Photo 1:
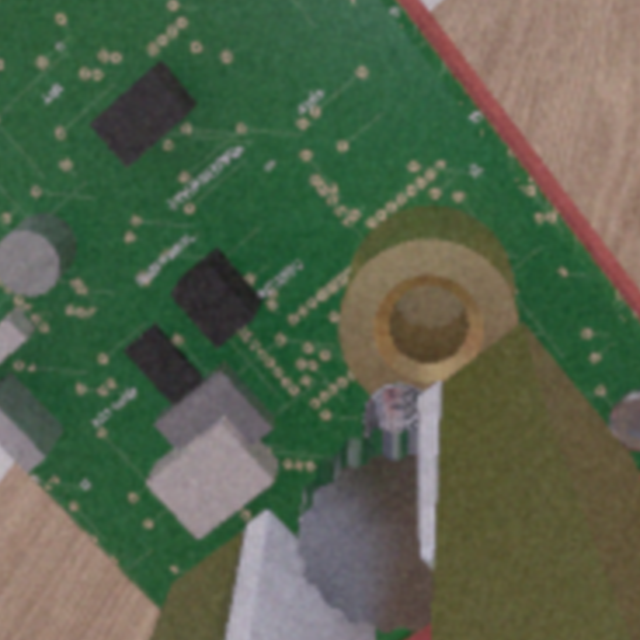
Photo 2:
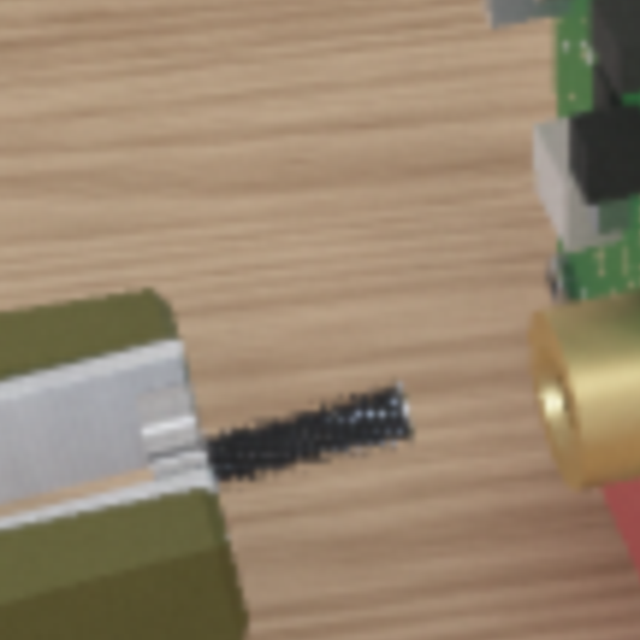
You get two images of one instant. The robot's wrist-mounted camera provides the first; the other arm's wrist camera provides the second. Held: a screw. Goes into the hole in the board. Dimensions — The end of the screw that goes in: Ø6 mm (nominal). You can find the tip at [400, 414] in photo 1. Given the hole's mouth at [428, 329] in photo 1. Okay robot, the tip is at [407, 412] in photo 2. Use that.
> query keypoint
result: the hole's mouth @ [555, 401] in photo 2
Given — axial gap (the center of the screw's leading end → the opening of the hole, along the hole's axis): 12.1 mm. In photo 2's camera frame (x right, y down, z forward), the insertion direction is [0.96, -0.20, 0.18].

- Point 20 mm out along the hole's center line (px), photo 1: [424, 405]
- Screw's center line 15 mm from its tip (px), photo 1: [399, 499]
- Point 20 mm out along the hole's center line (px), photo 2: [327, 450]
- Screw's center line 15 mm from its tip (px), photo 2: [237, 454]
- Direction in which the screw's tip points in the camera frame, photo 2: [0.97, -0.24, 0.10]
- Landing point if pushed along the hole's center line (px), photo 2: [542, 383]
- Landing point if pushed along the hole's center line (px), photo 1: [404, 368]
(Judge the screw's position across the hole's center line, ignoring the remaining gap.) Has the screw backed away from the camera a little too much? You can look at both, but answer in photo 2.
Yes
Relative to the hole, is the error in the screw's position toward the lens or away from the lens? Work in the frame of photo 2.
Away from the lens
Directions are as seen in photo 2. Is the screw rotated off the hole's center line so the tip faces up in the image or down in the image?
Up
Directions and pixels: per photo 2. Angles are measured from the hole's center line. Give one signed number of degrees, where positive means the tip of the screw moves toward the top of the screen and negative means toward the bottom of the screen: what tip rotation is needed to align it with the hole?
-2
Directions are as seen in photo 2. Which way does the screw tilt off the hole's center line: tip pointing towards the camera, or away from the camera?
Towards
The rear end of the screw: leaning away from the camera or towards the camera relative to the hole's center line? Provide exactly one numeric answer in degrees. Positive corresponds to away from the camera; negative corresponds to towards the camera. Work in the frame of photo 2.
+5
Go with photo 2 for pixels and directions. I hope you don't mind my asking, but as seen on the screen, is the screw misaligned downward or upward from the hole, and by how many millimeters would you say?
Upward, 2 mm
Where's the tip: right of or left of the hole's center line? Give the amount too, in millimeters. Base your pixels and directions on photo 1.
2 mm left
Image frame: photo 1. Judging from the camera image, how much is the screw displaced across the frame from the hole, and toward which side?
2 mm toward the left
